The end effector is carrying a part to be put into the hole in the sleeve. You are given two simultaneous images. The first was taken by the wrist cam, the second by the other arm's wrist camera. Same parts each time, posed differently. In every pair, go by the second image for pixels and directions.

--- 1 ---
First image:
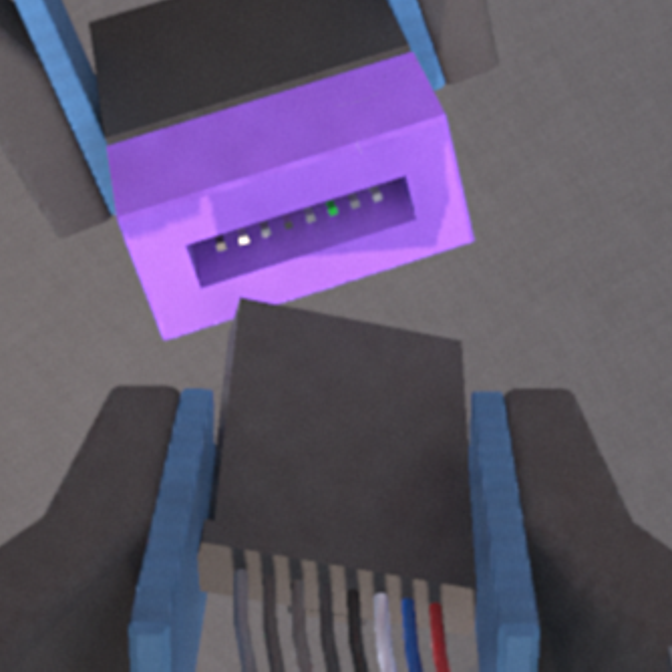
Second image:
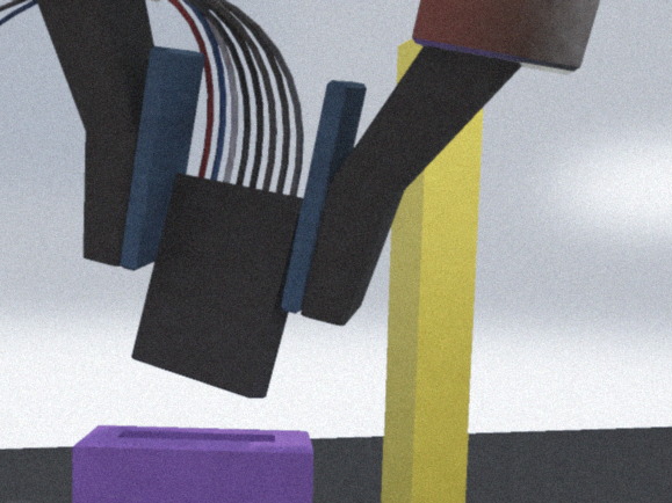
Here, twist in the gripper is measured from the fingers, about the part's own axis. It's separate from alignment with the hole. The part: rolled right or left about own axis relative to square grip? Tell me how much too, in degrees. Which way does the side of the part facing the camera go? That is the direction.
left, 14 degrees
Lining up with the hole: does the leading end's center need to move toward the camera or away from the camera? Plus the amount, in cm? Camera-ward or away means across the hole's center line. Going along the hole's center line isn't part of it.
toward, 0.69 cm
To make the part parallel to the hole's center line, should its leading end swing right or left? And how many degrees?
right, 13 degrees
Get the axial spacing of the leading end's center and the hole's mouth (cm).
0.64 cm

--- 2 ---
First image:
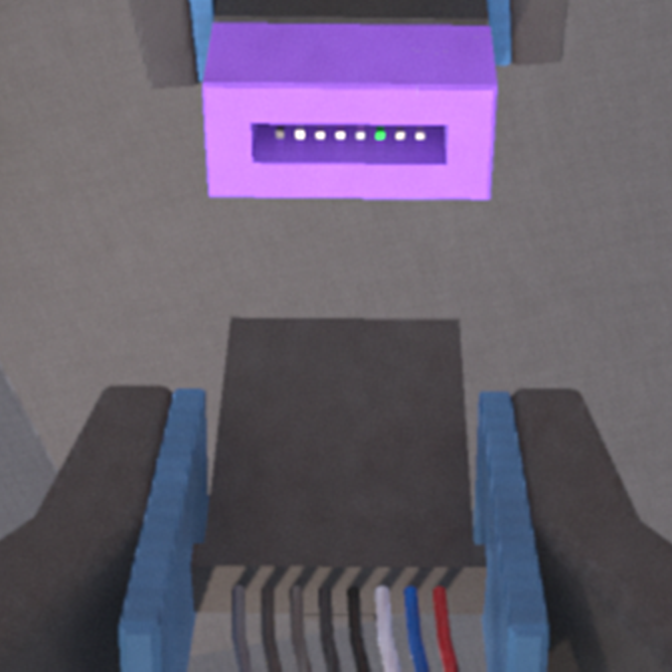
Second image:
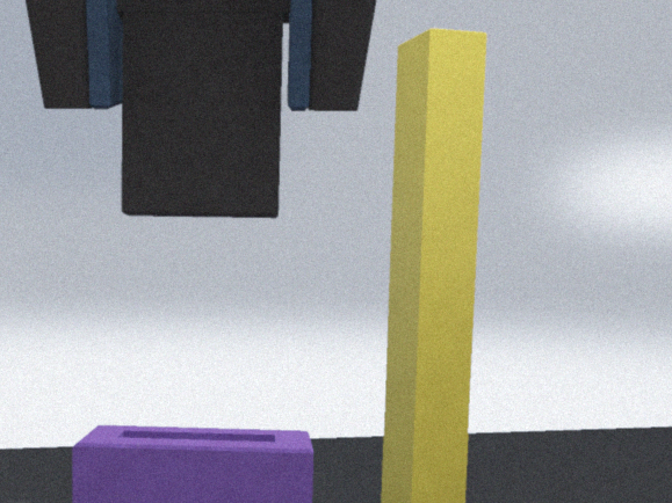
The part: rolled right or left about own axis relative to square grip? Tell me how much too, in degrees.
0 degrees
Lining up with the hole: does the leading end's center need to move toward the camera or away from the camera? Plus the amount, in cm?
0.00 cm
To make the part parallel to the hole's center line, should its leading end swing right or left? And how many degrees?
0 degrees
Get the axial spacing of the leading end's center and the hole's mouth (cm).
2.73 cm

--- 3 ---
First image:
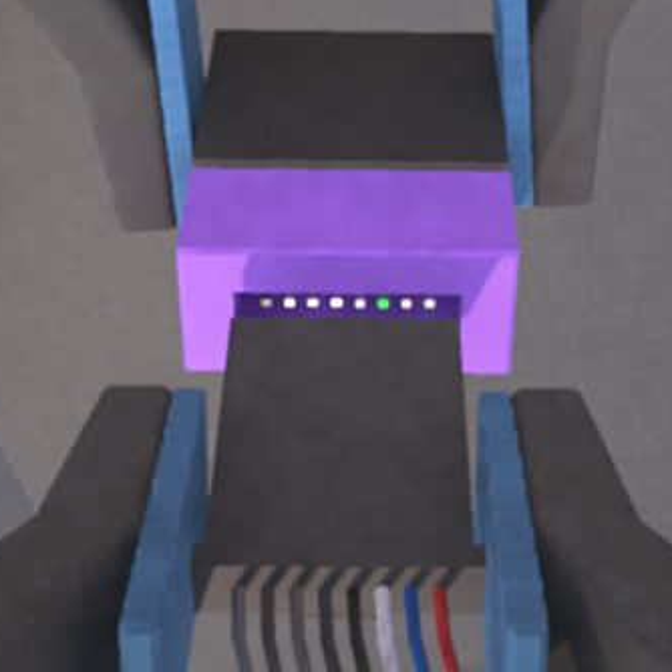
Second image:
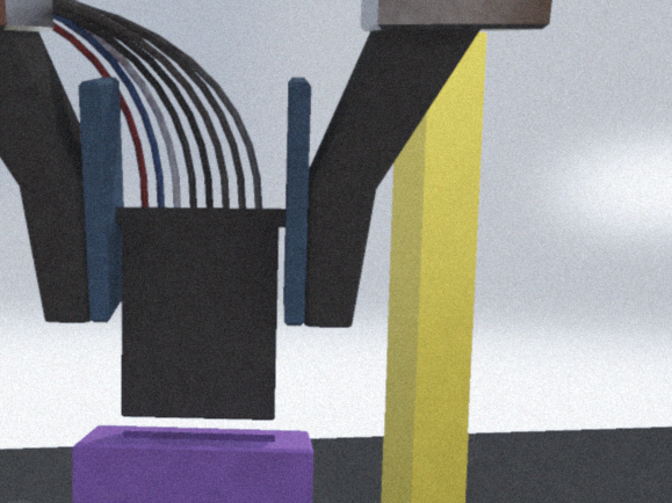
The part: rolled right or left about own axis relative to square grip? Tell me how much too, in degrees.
0 degrees
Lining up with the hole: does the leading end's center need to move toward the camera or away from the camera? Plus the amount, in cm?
toward, 0.01 cm
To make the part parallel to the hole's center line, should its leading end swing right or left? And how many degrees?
0 degrees
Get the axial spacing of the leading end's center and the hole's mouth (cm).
0.25 cm

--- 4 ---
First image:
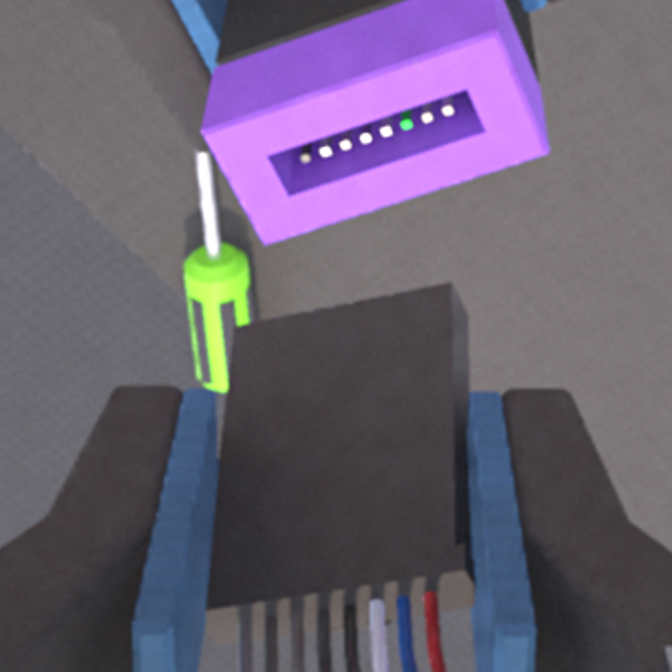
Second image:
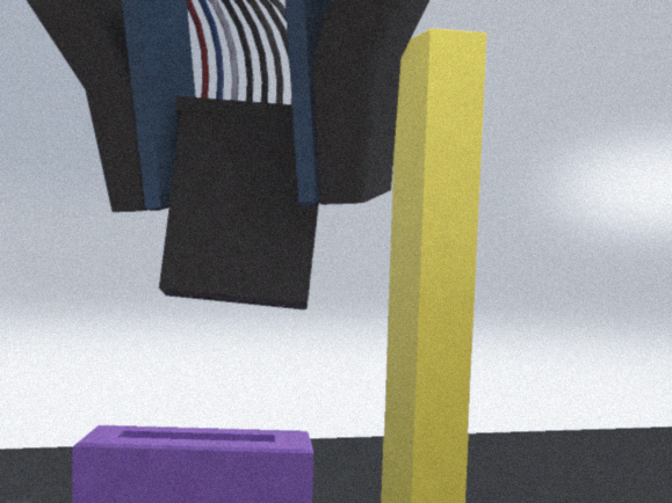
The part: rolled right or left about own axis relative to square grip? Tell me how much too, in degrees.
right, 20 degrees
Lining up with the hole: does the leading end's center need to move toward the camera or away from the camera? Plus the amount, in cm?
toward, 0.46 cm
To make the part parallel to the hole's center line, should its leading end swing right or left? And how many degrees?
right, 6 degrees
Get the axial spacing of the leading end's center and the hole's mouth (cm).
1.69 cm
